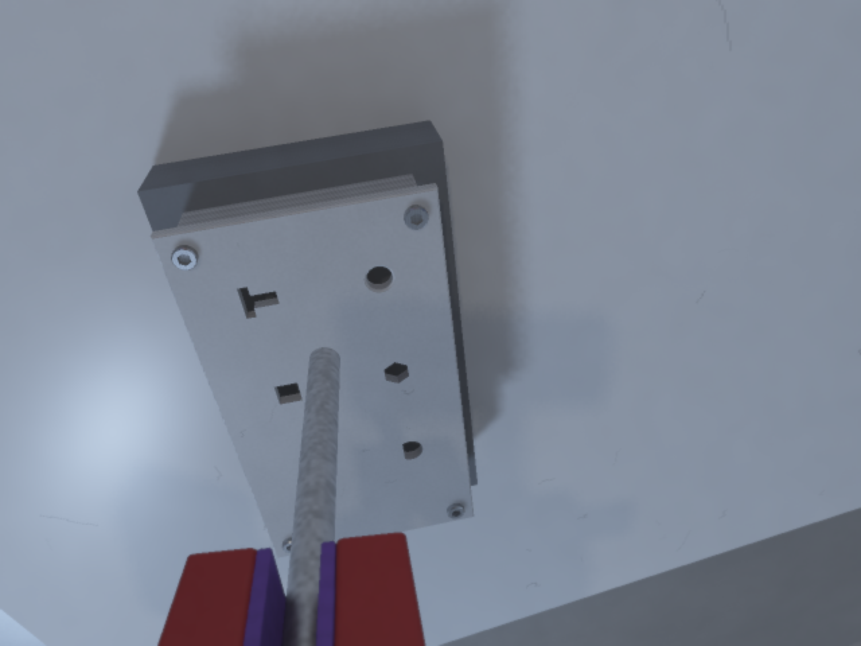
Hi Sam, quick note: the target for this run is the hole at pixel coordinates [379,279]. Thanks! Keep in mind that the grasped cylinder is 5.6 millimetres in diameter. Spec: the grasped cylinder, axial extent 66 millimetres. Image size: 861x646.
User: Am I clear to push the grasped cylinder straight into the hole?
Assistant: Not yet. Tilt the grasped cylinder's back end 4 deg right, pivoting on its leading end. Move the grasped cylinder 13 mm right and 2 mm to the far side. Then slide it straight in.

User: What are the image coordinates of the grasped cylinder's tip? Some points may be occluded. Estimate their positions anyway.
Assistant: [324, 357]

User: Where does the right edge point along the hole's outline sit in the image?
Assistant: [392, 277]

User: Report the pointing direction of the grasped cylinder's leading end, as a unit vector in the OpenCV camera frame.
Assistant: [-0.09, -0.55, 0.83]

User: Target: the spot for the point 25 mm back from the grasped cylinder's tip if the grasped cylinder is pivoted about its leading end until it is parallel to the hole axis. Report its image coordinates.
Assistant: [329, 456]

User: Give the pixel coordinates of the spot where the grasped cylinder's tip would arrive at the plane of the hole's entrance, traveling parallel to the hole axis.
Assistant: [321, 276]
